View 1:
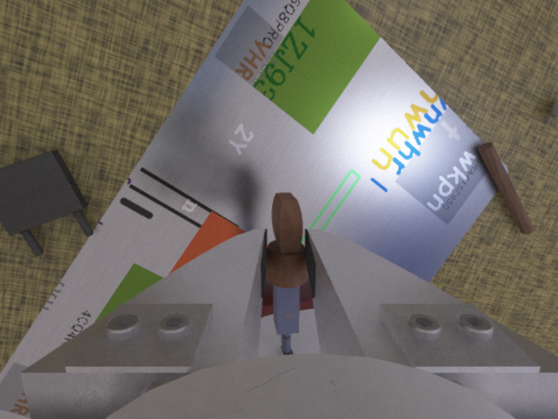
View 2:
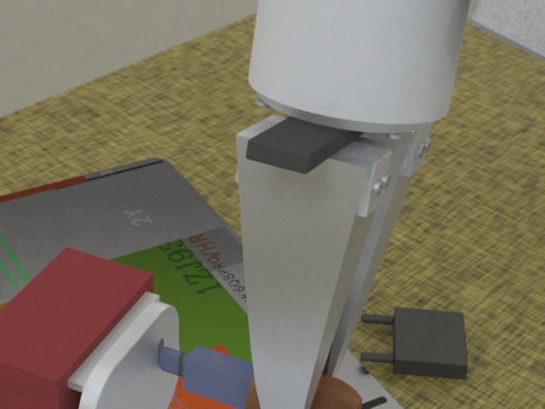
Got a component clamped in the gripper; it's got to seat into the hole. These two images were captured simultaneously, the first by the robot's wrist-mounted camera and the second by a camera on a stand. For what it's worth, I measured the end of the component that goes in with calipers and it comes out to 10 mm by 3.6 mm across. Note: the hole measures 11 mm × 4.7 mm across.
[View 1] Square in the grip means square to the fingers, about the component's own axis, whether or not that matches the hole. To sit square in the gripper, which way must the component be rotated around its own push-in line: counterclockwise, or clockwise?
It must be rotated clockwise, by 9 degrees.
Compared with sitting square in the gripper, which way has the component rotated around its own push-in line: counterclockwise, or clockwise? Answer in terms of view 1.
It has rotated counterclockwise, by 9 degrees.
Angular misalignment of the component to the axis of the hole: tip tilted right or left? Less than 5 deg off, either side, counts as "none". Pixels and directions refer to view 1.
none
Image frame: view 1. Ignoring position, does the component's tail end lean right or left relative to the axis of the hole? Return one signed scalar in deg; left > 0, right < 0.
0
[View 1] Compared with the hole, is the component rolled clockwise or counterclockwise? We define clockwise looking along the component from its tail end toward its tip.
clockwise
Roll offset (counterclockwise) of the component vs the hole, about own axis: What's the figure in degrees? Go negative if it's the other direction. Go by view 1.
-5
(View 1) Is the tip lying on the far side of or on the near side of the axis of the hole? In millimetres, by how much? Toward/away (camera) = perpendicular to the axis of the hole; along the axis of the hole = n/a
far side, 2.9 mm
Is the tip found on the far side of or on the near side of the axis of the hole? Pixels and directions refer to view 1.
far side
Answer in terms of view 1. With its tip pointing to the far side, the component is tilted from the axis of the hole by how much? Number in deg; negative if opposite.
0
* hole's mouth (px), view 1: (287, 351)
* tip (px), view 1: (285, 346)
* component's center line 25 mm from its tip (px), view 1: (285, 300)
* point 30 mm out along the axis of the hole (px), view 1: (287, 294)
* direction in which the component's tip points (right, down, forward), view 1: [0.00, 0.97, 0.25]
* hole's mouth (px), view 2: (161, 351)
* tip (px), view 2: (161, 357)
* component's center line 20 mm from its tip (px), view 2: (211, 374)
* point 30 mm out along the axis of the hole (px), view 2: (236, 376)
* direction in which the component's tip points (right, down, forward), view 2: [-0.92, -0.26, 0.31]
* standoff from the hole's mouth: 0.2 mm
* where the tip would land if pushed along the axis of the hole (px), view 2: (161, 357)
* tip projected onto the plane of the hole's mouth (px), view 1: (285, 347)
